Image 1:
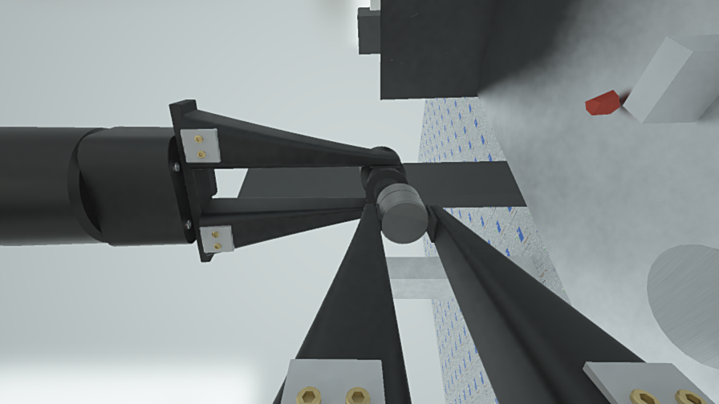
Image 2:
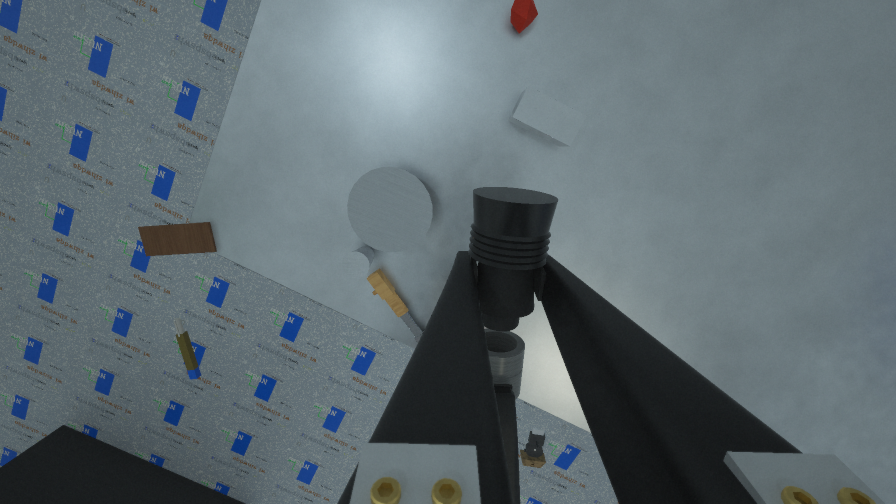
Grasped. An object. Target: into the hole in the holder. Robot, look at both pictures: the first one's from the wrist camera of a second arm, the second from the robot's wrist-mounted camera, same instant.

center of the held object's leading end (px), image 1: x=389, y=196
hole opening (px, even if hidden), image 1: x=398, y=203
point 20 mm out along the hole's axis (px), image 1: x=394, y=190
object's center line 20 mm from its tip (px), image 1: x=385, y=183
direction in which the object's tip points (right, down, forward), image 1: [0.04, 0.43, -0.90]
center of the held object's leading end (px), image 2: x=498, y=321
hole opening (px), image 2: x=497, y=341
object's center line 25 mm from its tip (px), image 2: x=505, y=264
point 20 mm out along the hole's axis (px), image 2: x=500, y=298
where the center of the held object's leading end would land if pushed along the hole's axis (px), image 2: x=496, y=346
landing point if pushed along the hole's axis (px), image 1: x=391, y=204
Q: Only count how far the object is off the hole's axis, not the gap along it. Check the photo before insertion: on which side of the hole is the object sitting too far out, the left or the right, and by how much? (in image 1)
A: The left, 4 mm
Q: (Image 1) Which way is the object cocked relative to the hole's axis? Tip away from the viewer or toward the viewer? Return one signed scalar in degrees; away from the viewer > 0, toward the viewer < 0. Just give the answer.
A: 2
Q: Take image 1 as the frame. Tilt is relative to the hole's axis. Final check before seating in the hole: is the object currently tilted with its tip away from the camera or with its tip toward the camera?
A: It is tilted with its tip 2° away from the camera.
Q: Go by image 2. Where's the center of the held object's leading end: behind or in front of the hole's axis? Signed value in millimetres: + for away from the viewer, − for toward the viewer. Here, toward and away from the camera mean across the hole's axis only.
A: -4
